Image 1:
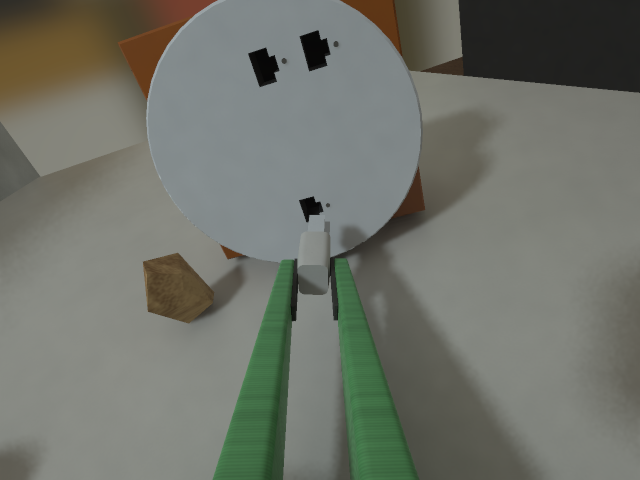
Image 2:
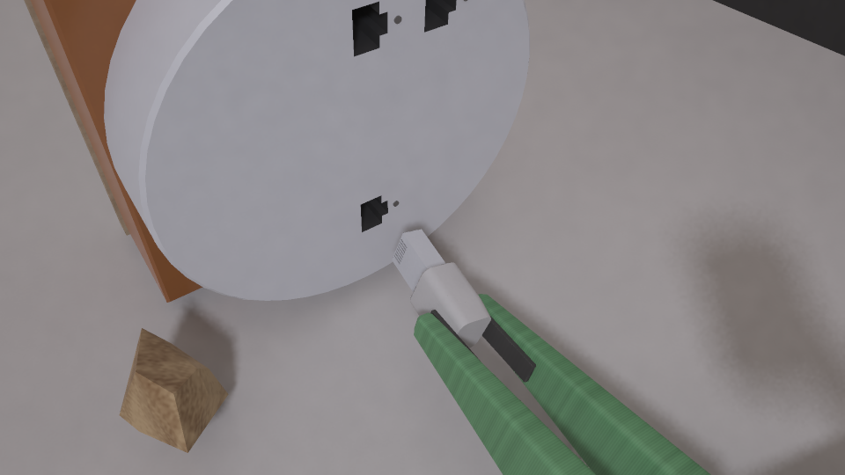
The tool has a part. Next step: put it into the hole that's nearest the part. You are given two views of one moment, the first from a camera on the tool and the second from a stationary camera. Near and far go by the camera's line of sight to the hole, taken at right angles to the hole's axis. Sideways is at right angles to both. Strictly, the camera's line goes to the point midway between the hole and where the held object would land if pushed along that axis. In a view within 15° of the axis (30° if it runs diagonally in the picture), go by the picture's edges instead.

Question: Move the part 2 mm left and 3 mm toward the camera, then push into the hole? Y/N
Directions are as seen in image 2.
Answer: No. Tilt the part's back end 6° right and 2° toward the camera, pivoting on its tip. Roll it 15° counterclockwise, as seen from its back end. Then make that move, and push it straight in.

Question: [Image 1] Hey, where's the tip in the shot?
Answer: (317, 225)

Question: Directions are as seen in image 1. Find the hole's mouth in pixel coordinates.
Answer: (310, 209)

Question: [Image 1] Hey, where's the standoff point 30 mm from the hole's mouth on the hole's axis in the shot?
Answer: (308, 242)

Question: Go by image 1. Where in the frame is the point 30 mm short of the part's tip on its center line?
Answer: (313, 271)

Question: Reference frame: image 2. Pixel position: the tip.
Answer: (406, 244)

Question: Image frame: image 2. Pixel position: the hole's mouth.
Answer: (371, 214)

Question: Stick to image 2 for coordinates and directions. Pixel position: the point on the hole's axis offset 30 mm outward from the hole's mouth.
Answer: (427, 280)

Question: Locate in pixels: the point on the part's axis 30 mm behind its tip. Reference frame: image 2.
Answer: (459, 322)

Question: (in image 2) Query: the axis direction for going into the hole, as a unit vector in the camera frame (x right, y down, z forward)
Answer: [-0.56, -0.63, 0.53]

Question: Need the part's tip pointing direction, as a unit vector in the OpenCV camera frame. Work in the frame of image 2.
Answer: [-0.50, -0.71, 0.50]

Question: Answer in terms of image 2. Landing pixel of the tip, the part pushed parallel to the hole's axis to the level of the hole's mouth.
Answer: (380, 214)

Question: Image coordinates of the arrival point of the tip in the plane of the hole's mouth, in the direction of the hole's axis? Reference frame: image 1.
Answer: (317, 211)

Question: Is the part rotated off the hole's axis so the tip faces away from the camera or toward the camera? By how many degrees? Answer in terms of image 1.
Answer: Toward, 5°

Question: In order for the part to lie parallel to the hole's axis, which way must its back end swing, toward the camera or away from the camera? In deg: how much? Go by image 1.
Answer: Toward, 5°

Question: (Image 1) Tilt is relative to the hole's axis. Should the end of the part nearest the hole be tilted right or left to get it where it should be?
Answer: left

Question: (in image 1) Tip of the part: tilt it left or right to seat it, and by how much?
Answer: Left by 3°
